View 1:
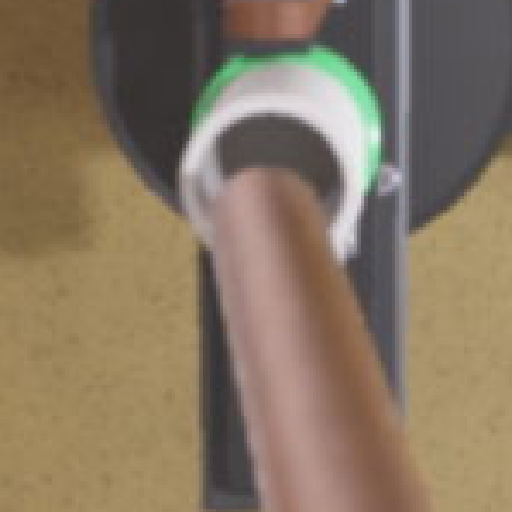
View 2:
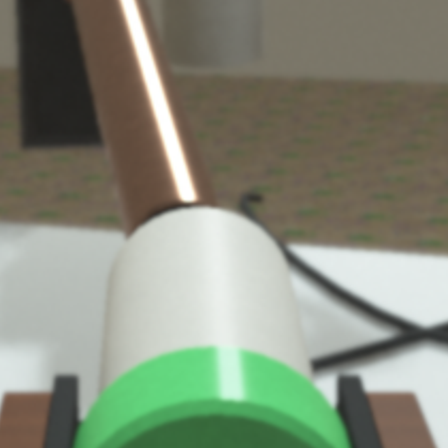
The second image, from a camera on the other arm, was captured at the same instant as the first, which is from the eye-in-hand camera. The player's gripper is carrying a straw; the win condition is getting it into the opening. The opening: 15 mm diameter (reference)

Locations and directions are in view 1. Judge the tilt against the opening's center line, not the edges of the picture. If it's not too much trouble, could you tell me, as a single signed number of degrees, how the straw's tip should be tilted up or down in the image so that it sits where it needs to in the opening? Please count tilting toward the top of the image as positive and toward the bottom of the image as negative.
-8°

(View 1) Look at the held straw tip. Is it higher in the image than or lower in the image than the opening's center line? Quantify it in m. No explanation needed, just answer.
0.0017 m lower

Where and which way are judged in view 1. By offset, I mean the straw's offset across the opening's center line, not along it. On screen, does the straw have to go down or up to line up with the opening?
Up

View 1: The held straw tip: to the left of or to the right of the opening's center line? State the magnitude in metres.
0.0001 m right

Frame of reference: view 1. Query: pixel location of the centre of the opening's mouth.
(270, 186)

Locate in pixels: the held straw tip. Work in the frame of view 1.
(265, 223)

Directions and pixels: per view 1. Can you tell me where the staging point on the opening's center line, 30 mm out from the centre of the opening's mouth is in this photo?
(252, 241)

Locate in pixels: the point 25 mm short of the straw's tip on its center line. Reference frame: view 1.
(291, 315)

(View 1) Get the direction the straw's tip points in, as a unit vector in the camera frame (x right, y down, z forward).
[-0.12, -0.38, 0.92]

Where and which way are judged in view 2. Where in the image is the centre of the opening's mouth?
(199, 292)

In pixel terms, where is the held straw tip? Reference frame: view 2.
(179, 244)

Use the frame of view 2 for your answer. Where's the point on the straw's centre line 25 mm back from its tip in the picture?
(149, 139)

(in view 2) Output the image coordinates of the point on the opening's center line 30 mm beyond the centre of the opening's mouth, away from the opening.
(192, 184)

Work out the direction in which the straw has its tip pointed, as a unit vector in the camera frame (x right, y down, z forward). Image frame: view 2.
[0.11, 0.45, -0.89]

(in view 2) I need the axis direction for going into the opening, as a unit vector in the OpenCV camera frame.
[-0.02, 0.33, -0.94]

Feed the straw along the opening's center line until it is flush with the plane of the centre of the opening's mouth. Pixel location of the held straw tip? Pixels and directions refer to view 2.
(181, 291)

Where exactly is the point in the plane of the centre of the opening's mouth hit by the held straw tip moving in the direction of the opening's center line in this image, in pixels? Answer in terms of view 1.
(272, 203)

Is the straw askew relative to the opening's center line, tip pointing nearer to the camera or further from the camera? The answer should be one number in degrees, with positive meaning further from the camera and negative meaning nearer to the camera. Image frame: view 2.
8
